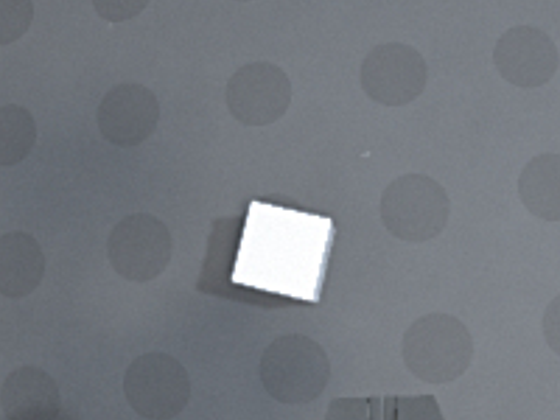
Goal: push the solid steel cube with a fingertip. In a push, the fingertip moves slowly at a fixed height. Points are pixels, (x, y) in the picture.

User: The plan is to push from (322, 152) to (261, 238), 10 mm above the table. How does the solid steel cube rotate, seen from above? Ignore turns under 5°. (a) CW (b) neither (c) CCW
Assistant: c
